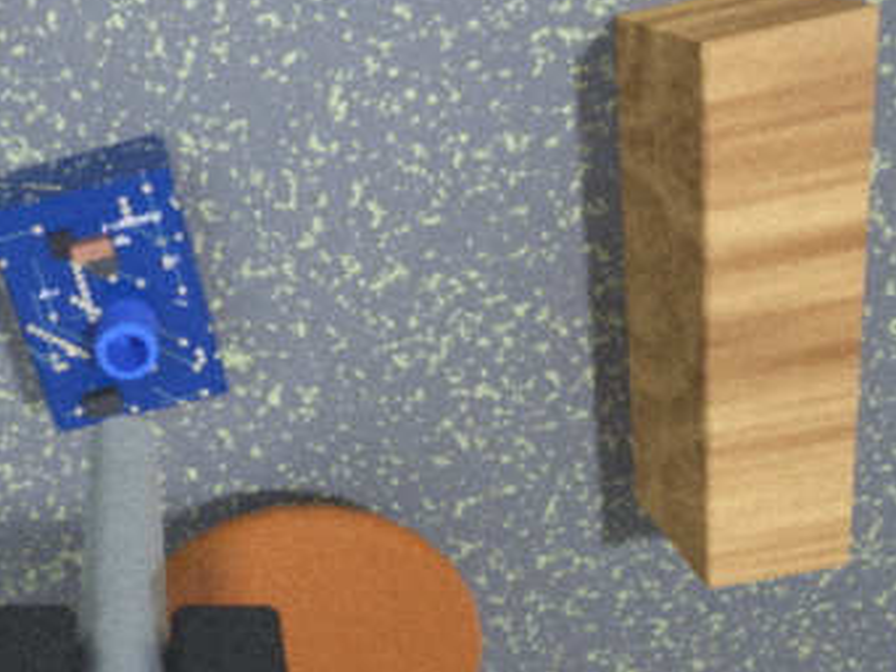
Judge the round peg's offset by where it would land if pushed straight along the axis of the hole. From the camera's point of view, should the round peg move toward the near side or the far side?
Toward the far side.
